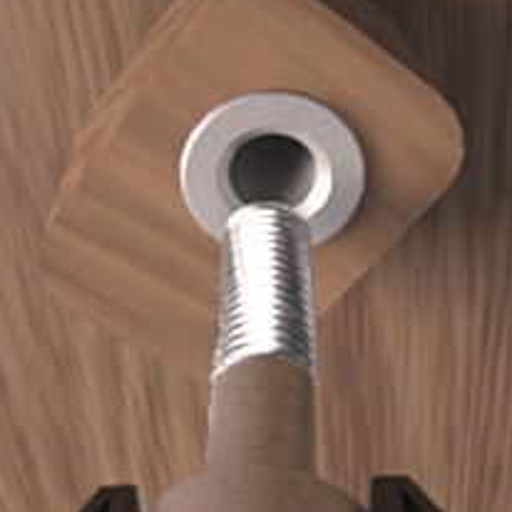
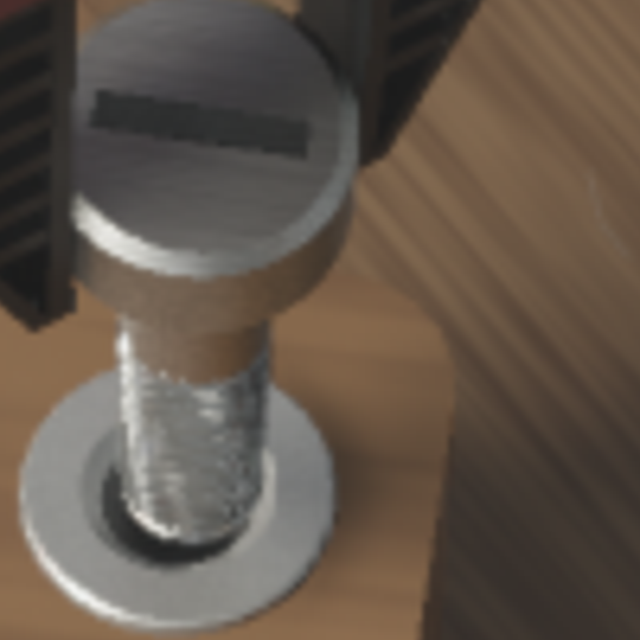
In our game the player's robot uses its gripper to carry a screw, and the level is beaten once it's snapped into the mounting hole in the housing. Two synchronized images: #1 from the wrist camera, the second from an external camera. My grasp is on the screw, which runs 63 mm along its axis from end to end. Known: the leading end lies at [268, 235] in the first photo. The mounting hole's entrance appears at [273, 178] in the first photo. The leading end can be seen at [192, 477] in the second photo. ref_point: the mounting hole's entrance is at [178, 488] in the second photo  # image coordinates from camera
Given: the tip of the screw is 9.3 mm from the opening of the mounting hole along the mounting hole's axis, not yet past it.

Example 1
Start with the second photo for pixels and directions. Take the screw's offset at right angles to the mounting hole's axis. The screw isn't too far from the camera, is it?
No, it isn't.

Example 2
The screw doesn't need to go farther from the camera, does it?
Yes, it does.

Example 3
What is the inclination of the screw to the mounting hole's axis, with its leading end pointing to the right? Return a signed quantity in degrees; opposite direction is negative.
-1

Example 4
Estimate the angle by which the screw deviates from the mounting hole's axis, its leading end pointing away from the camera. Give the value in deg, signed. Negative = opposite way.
8

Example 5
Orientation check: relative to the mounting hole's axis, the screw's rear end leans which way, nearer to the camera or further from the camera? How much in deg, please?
nearer, 8°
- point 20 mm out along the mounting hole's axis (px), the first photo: [281, 241]
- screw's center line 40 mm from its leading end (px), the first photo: [262, 451]
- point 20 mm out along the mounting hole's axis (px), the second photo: [175, 356]
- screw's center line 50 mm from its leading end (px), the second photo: [198, 203]
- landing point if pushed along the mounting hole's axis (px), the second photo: [193, 537]
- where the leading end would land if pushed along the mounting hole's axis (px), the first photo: [265, 207]
